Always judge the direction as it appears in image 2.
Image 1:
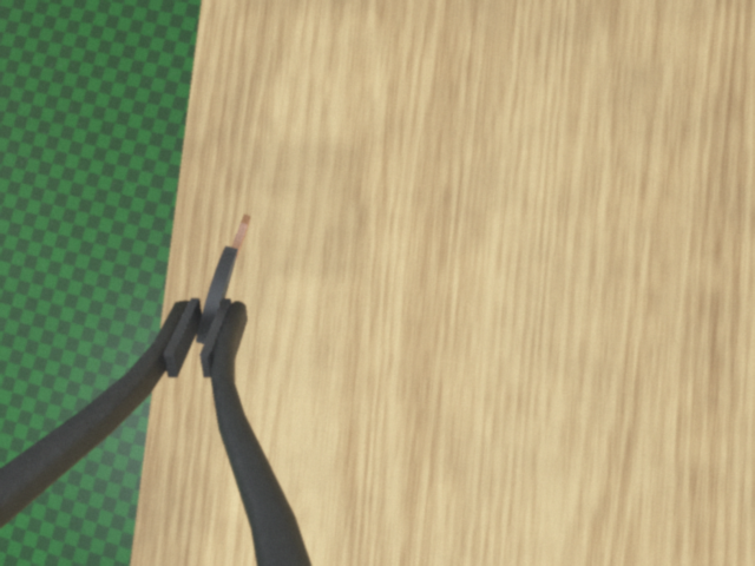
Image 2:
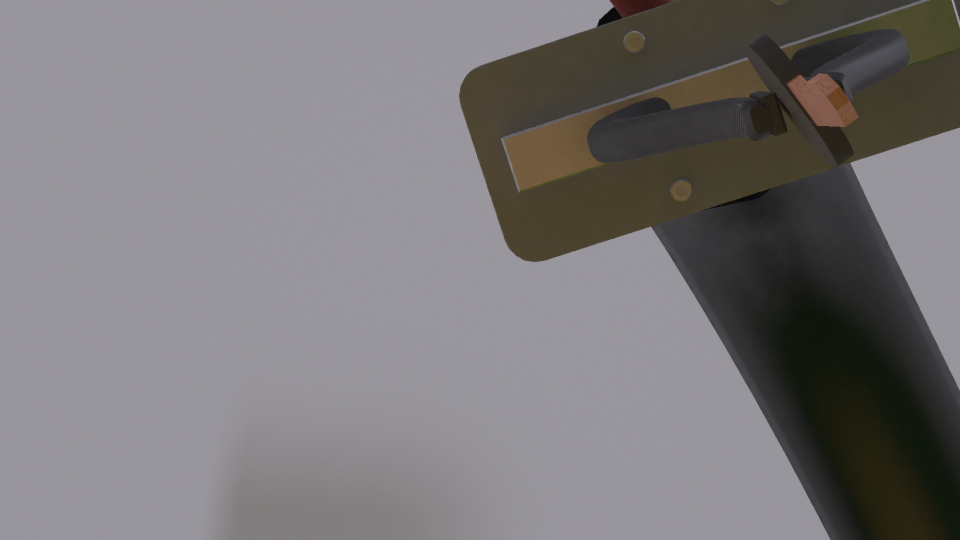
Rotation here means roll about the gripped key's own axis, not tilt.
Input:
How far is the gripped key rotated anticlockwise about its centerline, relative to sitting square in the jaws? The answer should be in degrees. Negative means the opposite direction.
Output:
19
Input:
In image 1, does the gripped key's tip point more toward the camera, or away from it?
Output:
Away
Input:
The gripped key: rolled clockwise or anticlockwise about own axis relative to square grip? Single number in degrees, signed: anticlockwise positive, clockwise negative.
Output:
19
